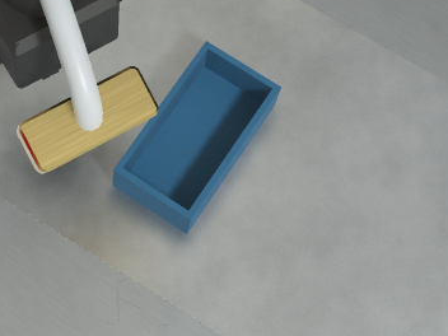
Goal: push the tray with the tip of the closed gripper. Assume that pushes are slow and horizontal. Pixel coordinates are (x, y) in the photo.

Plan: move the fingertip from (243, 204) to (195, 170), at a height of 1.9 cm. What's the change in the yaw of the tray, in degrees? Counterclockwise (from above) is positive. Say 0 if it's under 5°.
-19

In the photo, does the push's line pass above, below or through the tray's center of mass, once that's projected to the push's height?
Below it

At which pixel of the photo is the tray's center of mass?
(196, 138)

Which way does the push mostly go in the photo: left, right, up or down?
left
